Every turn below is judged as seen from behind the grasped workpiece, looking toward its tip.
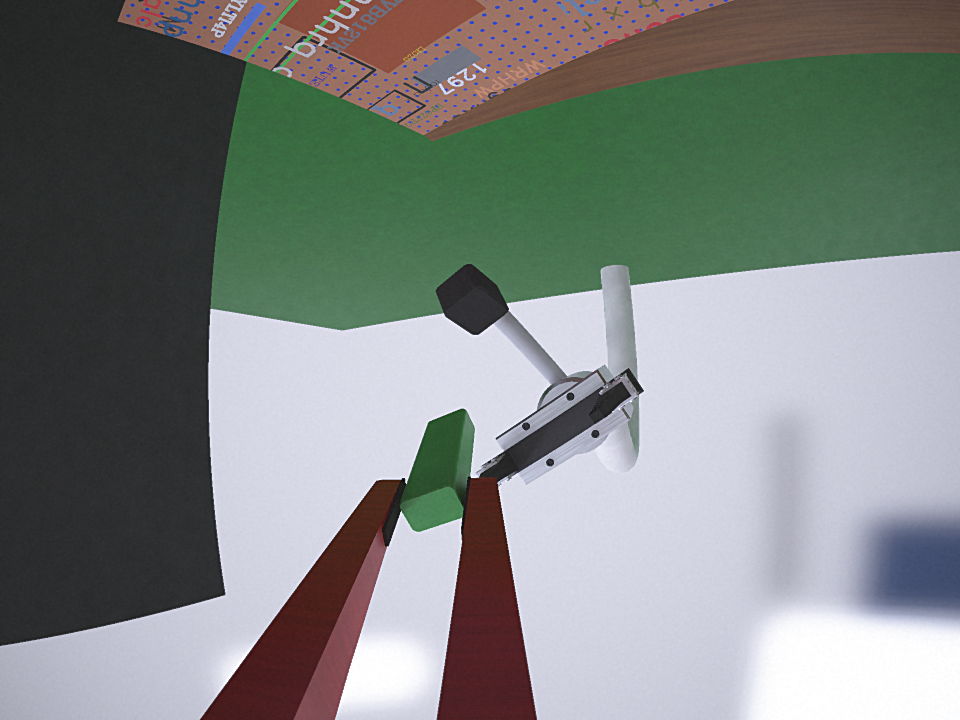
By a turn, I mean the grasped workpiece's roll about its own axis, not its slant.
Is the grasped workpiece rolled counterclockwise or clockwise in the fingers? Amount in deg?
Counterclockwise, 20°

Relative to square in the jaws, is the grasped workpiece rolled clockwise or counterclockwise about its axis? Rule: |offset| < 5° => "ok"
Counterclockwise
